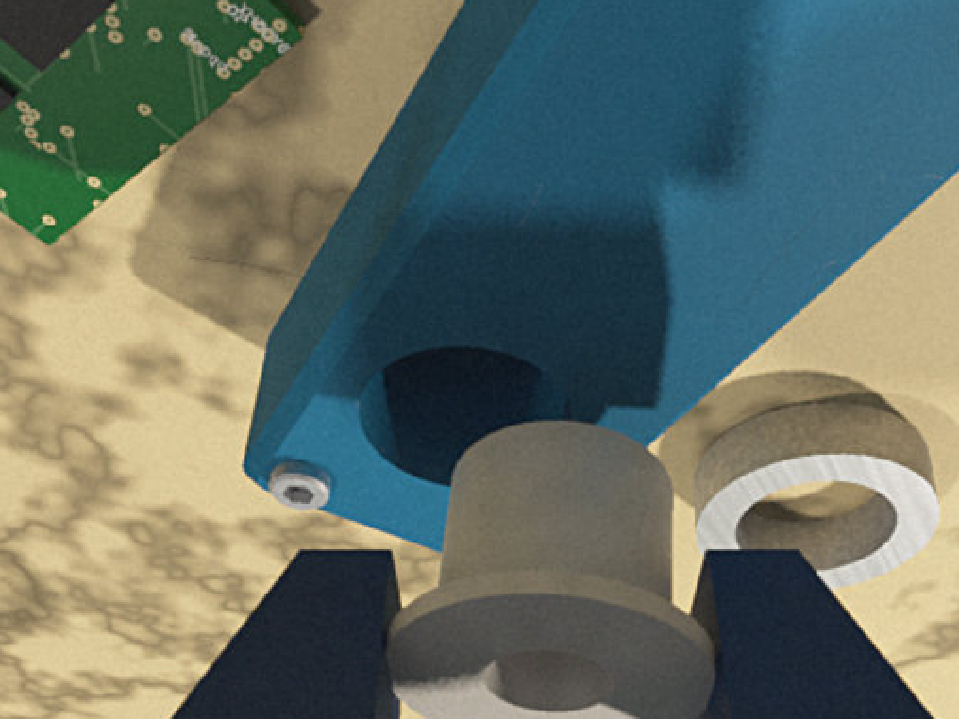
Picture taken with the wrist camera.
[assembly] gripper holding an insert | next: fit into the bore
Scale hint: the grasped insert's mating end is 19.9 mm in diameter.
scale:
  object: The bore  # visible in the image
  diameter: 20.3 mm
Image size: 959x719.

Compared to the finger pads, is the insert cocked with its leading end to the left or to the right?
Right
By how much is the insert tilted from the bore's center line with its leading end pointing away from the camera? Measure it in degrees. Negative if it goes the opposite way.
+1
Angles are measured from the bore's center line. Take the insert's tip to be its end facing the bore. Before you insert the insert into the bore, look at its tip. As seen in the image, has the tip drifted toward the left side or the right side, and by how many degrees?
The right side, 2 degrees
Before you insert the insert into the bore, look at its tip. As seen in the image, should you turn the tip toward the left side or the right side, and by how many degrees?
The left side, 2 degrees
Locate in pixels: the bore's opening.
(467,423)
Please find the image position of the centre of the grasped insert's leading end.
(561,494)
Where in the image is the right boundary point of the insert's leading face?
(672,503)
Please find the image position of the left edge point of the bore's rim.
(359,417)
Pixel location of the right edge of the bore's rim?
(575,429)
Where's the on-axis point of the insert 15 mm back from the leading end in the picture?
(551,638)
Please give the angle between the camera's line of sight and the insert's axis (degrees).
53 deg
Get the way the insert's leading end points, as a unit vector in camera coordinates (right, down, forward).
[0.07, -0.85, 0.52]
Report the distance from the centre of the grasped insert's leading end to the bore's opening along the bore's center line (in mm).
8.0 mm
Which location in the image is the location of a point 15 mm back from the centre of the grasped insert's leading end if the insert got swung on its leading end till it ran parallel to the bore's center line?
(558,640)
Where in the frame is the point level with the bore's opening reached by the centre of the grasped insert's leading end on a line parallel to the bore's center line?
(563,425)
